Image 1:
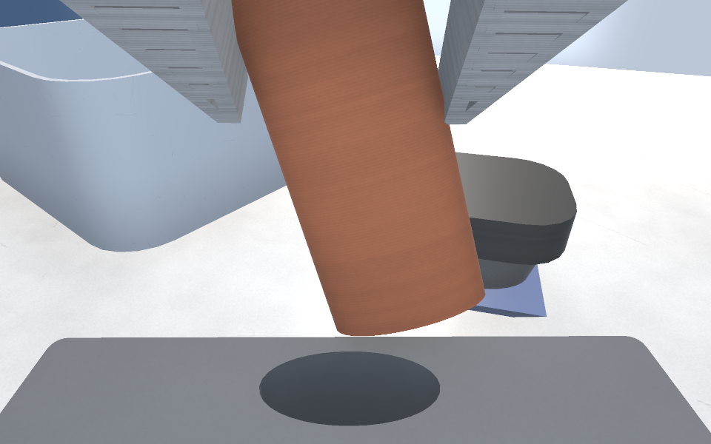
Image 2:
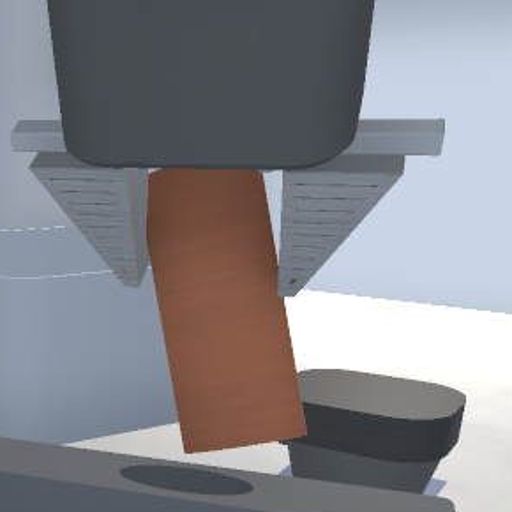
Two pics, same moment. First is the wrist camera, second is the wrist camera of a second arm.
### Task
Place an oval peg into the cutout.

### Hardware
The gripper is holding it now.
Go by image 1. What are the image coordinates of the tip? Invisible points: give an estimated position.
(409, 309)

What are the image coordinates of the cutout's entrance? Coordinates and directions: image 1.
(350, 385)

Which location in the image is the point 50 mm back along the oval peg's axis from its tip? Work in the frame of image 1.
(351, 103)

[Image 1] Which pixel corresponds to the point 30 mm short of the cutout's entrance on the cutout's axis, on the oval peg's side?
(351, 278)

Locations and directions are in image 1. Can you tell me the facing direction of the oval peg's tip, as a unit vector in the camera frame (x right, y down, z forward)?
[0.28, 0.90, 0.33]

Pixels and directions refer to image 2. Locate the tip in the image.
(244, 444)

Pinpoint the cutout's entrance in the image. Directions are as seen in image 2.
(184, 479)

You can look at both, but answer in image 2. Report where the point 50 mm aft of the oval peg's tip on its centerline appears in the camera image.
(215, 280)

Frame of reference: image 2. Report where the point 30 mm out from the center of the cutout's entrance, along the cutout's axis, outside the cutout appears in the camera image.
(192, 382)

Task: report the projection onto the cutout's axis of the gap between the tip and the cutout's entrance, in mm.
8.0 mm

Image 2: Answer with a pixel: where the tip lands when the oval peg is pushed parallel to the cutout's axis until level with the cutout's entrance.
(241, 468)

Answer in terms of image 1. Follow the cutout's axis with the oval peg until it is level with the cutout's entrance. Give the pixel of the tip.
(406, 334)

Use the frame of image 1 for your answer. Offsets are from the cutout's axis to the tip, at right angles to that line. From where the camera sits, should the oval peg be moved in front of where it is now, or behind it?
in front

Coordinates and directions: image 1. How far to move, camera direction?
17.0 mm toward the camera.

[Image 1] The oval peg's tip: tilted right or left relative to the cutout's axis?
right

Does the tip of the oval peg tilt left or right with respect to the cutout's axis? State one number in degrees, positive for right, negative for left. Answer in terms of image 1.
+18

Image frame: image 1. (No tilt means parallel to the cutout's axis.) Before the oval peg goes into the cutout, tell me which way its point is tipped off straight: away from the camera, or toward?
Toward

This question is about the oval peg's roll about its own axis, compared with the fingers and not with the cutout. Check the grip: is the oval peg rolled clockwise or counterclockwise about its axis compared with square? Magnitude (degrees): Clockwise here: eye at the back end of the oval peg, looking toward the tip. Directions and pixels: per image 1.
clockwise, 2 degrees
